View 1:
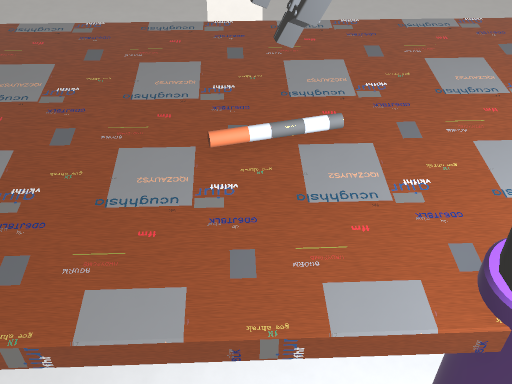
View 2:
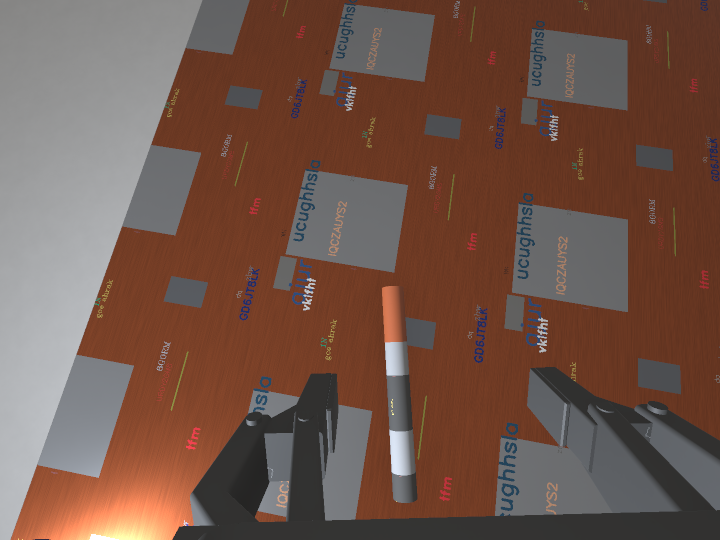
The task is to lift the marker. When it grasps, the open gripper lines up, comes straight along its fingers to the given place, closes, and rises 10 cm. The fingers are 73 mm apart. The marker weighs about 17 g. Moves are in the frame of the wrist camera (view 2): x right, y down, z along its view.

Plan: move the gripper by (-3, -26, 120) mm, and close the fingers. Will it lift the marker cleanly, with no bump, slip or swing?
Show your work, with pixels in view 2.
Open fingertips: (343, 298) and (442, 295)
Their height above the table: 11 mm
Way in: clear.
The fingers overlap it by 9 mm from their tips.
Width at the pads: 15 mm
Once gripped, the pads press on it about 5° from head-on.
Weight: about 17 g
Center of mass: (398, 385)
The pads can hold that.
Answer: Yes

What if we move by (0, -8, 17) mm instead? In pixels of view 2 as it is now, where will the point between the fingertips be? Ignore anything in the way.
(424, 357)

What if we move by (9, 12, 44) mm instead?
(431, 382)
